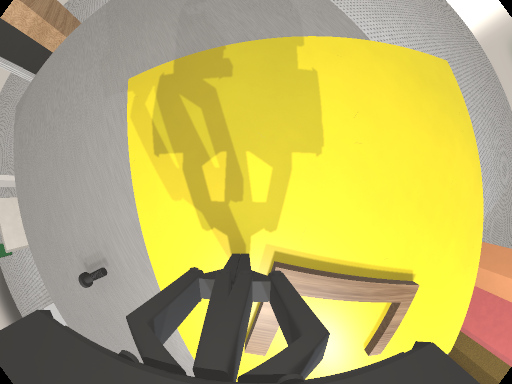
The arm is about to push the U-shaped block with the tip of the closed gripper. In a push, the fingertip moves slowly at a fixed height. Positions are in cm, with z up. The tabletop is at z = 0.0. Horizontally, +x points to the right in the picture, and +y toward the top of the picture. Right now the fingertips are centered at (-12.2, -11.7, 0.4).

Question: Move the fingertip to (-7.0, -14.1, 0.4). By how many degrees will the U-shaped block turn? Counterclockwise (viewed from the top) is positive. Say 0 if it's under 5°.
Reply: 0
